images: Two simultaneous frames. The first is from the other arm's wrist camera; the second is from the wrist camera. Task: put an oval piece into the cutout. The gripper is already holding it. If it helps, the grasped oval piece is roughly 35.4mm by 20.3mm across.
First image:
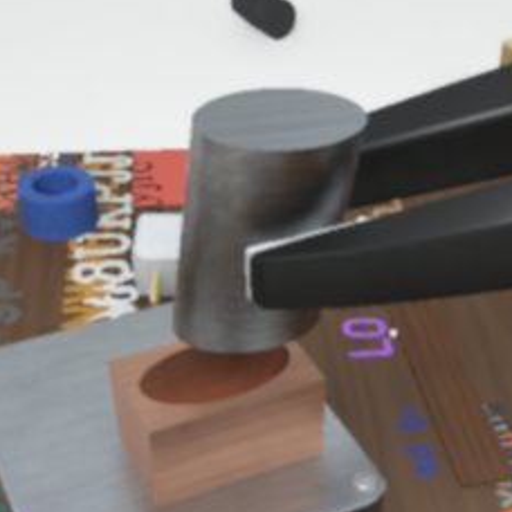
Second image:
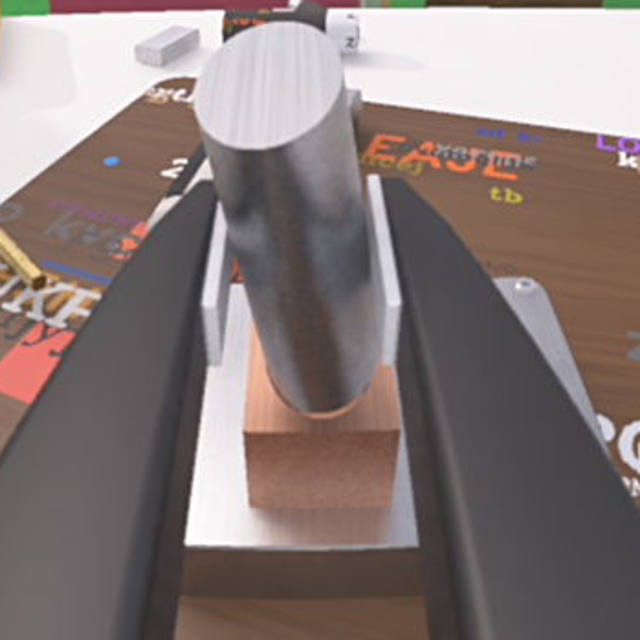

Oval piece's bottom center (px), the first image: [248, 318]
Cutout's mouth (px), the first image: [216, 369]
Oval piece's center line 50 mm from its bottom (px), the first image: [281, 119]
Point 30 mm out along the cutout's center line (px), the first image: [209, 256]
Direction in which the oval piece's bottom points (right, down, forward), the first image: [-0.19, 0.66, 0.73]
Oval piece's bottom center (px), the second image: [321, 332]
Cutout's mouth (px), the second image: [319, 349]
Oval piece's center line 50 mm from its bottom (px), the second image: [268, 78]
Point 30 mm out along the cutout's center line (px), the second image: [320, 217]
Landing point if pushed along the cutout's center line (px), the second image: [321, 380]
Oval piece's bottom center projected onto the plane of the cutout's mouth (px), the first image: [249, 359]

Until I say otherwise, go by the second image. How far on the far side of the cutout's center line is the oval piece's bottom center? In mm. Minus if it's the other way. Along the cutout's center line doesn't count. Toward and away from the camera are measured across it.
-8

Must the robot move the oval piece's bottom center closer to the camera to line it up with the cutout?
No

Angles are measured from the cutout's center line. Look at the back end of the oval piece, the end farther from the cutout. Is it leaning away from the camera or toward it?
Toward it

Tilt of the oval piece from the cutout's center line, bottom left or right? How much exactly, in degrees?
Right, 8.6°
